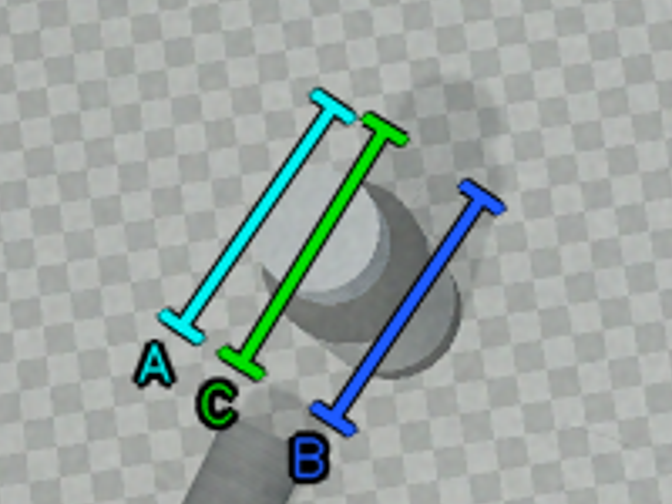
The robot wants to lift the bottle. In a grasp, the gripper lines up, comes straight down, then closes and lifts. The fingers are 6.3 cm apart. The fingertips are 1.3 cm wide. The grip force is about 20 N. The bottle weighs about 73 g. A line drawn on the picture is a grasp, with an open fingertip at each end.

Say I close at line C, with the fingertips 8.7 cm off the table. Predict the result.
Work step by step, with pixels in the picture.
Open fingertips: (241, 363) and (384, 129)
Way in: clear.
The fingers overlap it by 1.1 cm from their tips.
Width at the pads: 2.7 cm
Once gripped, the pads press on it head-on.
Weight: about 73 g
Center of mass: (362, 278), 0.2 cm horizontally from the middle of where it's gripped
The pads can hold that.
Answer: It's held firmly, and lifts cleanly.
